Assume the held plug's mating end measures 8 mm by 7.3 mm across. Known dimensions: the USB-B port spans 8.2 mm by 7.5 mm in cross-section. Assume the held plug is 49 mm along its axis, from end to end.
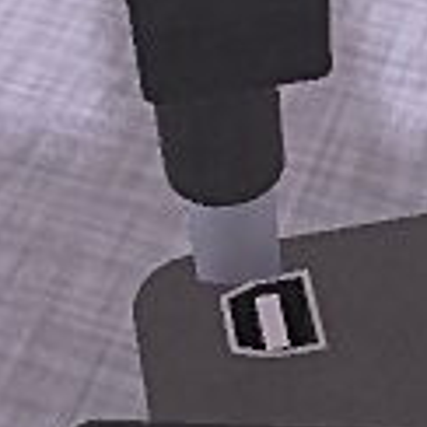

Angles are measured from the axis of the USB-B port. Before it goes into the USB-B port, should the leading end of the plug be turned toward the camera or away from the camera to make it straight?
away
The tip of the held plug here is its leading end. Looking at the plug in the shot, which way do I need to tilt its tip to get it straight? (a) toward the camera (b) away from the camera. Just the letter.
b
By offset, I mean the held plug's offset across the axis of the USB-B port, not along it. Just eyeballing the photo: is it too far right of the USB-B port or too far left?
It's too far left.
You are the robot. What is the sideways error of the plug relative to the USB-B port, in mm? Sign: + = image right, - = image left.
-2.7 mm
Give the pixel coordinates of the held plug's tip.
(234, 252)
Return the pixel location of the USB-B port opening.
(271, 316)
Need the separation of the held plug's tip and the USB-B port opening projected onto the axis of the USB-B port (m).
0.0105
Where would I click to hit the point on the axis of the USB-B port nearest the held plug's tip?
(265, 245)
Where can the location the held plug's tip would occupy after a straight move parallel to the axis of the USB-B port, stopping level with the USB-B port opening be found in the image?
(243, 323)
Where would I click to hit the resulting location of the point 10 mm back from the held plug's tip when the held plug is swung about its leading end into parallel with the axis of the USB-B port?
(226, 177)
